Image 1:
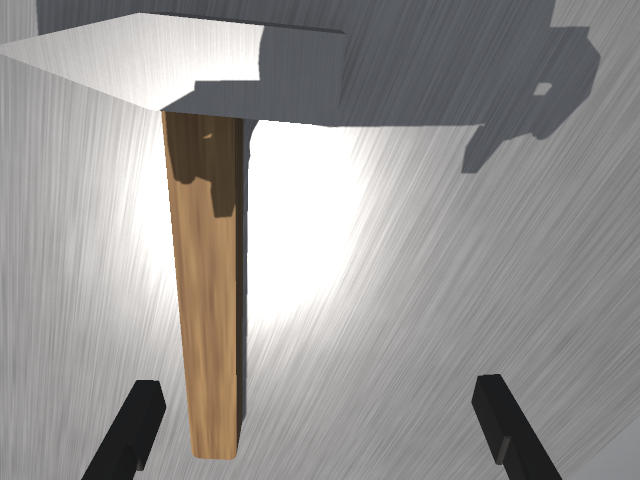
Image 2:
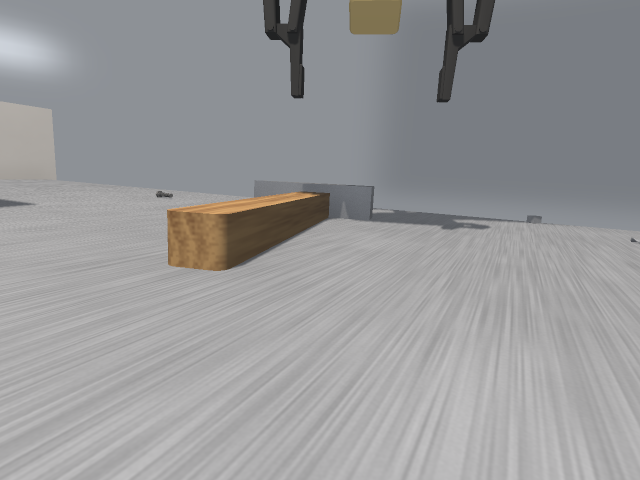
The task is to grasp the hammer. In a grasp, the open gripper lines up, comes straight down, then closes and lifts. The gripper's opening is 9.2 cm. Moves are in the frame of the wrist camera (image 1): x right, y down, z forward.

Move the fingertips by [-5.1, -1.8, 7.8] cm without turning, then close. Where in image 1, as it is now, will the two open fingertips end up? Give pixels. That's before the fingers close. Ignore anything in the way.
[117, 296] and [308, 293]

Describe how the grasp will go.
It swings in the fingers, since they grip too far from its center of mass.
